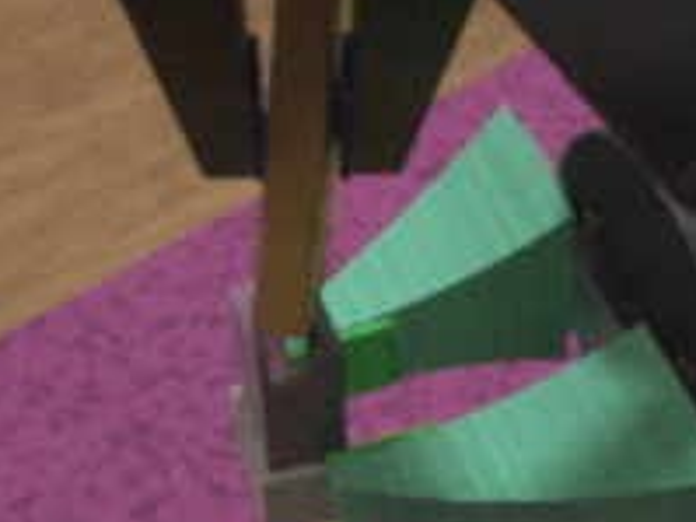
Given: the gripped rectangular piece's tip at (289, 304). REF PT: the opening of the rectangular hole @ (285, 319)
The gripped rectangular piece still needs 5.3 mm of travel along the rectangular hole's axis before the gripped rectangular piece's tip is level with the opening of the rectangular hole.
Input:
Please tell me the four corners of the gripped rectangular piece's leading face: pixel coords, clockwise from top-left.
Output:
(275, 269), (326, 281), (303, 341), (250, 328)
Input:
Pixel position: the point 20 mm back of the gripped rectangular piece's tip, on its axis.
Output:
(299, 194)
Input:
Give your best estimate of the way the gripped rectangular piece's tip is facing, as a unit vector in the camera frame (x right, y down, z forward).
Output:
[-0.07, 0.69, 0.72]
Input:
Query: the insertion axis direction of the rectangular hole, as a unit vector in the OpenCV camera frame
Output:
[0.04, 0.67, 0.75]
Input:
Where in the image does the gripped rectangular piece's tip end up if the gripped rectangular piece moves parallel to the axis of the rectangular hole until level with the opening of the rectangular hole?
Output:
(291, 330)
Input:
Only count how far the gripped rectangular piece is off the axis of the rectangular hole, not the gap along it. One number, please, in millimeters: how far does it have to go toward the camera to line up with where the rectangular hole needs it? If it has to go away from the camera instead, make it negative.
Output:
-2.1 mm
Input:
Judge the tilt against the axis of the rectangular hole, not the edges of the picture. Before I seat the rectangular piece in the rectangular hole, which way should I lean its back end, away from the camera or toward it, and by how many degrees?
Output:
Toward the camera, by 2 degrees.
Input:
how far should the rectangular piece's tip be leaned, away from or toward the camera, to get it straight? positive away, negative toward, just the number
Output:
+2°
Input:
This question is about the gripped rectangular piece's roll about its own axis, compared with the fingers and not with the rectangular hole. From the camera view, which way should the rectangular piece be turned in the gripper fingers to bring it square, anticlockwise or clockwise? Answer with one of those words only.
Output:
anticlockwise
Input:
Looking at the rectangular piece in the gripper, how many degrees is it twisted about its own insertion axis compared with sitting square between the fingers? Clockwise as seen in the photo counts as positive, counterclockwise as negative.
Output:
16°
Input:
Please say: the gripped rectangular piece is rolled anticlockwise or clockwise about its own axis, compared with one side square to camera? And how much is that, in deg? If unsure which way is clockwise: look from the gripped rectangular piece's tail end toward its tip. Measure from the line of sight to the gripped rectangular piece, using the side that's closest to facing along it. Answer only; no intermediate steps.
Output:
Clockwise, 12°
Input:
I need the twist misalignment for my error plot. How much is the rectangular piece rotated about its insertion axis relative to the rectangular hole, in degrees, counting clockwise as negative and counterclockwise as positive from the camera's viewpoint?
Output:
-31°
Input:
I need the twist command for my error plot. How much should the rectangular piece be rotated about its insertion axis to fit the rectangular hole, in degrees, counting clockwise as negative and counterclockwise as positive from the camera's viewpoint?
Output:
31°
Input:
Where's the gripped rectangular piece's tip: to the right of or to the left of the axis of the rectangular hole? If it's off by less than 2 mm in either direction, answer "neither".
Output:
neither
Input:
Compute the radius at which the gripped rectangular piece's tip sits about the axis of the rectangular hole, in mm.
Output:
2.2 mm
